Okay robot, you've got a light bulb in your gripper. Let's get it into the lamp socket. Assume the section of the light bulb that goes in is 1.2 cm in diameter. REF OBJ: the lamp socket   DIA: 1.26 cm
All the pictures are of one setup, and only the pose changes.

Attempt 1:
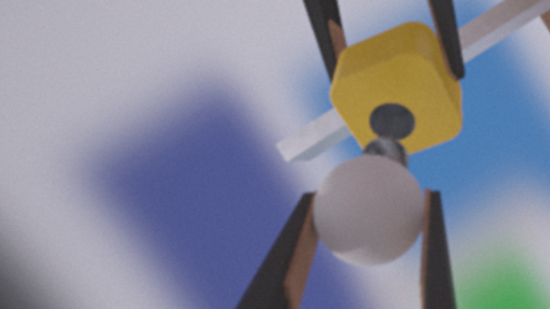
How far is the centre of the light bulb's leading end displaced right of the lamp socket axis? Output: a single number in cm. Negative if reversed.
-0.1

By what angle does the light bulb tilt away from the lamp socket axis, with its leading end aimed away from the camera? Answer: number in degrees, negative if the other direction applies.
13

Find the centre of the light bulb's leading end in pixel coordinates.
(385, 157)

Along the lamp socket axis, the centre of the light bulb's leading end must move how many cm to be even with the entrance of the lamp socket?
1.8 cm

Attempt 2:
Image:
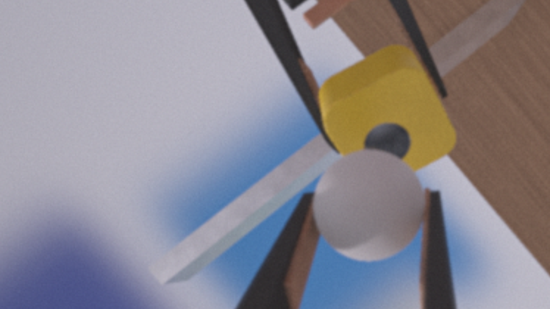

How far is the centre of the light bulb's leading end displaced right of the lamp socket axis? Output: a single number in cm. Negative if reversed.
-0.6

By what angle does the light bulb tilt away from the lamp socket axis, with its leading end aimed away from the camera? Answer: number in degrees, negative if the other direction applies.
16

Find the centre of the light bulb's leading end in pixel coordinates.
(370, 170)

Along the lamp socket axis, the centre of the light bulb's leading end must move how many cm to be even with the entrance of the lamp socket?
1.2 cm

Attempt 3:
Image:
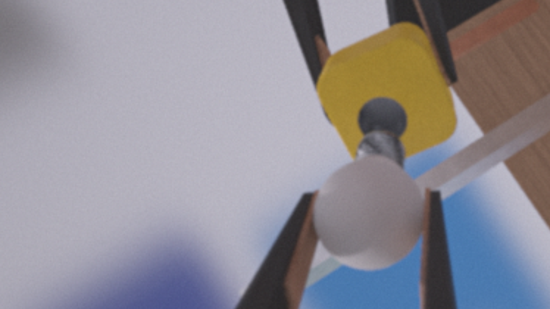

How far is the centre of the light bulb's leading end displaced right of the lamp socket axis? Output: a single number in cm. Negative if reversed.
0.1

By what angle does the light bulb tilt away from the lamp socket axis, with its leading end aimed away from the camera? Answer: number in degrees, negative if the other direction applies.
-7

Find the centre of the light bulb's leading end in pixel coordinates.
(381, 151)

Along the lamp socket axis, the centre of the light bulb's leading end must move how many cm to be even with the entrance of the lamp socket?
0.9 cm

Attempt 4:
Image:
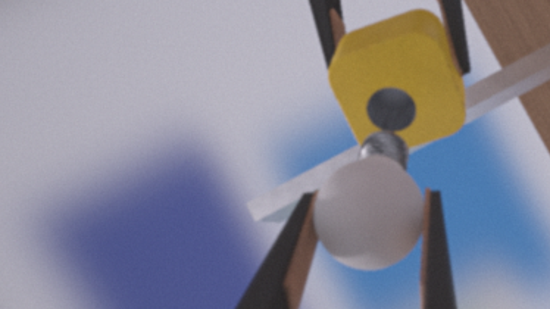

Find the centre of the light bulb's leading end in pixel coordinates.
(385, 150)

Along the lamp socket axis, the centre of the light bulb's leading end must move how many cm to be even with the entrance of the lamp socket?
1.0 cm

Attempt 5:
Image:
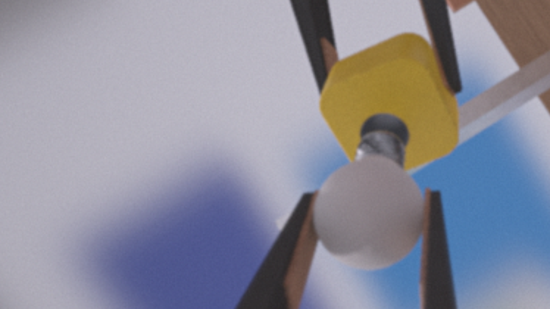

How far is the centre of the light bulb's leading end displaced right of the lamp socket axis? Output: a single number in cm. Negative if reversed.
0.0

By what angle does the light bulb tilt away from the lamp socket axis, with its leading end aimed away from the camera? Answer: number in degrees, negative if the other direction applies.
0

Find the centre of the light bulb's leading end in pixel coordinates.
(381, 151)

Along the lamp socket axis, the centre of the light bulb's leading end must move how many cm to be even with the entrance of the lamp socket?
0.8 cm

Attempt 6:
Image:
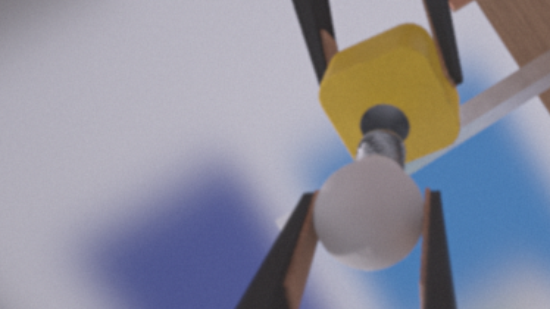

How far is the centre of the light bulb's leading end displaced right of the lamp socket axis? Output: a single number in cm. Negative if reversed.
0.0

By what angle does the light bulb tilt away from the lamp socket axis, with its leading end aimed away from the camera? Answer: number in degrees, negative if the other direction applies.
-1

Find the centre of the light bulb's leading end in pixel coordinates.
(382, 149)

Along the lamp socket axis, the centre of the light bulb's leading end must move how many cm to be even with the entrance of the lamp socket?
0.8 cm

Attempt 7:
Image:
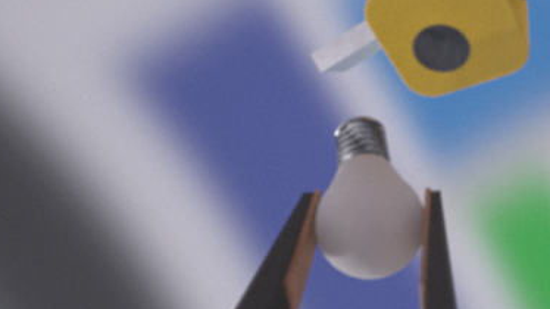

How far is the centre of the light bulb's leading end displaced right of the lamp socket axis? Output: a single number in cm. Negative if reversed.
-1.4

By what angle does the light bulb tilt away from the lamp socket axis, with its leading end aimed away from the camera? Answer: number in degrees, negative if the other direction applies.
-1

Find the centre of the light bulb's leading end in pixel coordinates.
(360, 132)

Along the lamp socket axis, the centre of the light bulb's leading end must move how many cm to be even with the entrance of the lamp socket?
0.6 cm
